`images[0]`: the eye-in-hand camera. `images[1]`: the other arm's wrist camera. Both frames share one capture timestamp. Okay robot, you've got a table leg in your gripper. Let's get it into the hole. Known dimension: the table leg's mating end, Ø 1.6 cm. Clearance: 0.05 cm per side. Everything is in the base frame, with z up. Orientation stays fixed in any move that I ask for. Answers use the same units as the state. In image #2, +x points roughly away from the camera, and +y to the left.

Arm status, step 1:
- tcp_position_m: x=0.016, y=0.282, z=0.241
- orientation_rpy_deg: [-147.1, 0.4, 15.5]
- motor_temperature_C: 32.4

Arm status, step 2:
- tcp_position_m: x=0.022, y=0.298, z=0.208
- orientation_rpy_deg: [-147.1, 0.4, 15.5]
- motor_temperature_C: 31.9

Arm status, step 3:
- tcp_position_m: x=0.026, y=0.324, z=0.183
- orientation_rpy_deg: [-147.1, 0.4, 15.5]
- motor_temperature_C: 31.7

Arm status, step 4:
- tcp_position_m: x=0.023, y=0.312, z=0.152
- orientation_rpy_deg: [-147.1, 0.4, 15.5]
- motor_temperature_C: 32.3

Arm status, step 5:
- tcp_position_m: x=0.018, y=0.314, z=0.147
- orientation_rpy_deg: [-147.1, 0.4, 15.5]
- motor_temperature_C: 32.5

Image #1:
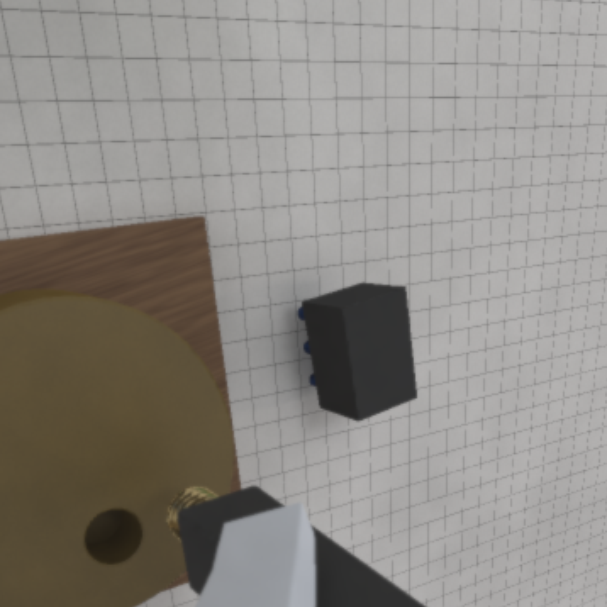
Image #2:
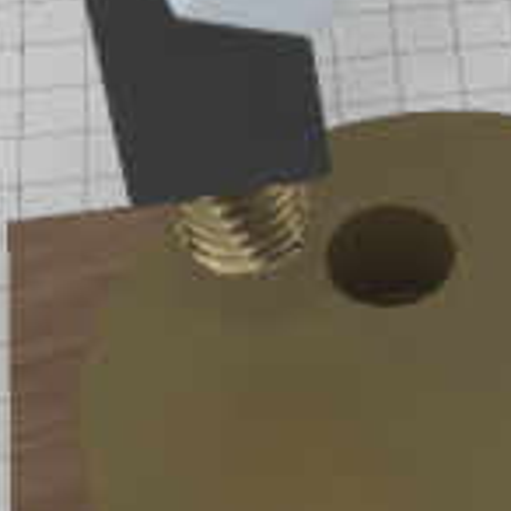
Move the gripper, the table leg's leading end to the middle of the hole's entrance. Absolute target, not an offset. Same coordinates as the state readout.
x=0.027, y=0.297, z=0.128

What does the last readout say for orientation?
[-147.1, 0.4, 15.5]

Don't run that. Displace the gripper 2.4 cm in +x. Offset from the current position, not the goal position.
x=0.024, y=0.000, z=0.000
